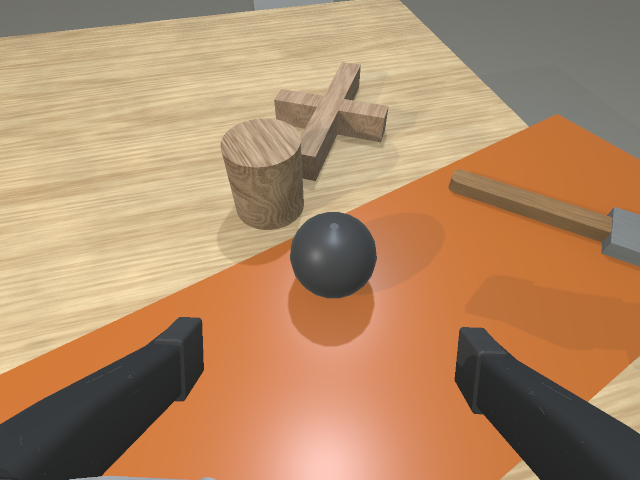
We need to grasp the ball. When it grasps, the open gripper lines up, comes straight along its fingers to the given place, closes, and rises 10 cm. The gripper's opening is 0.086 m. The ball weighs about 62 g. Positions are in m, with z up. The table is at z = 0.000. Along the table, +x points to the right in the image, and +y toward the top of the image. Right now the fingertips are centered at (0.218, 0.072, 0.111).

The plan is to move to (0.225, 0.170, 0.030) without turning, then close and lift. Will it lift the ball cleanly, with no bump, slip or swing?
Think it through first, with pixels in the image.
Open fingertips: (271, 256) and (400, 260)
Their height above the table: 0.030 m
Way in: clear.
The fingers overlap it by 0.025 m from their tips.
Width at the pads: 0.057 m
Once gripped, the pads press on it about 10° from head-on.
Weight: about 62 g
Center of mass: (333, 254)
The pads can hold that.
Answer: Yes.

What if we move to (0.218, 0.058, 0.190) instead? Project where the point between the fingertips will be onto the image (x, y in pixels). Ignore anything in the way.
(336, 231)

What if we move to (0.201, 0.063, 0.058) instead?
(286, 421)
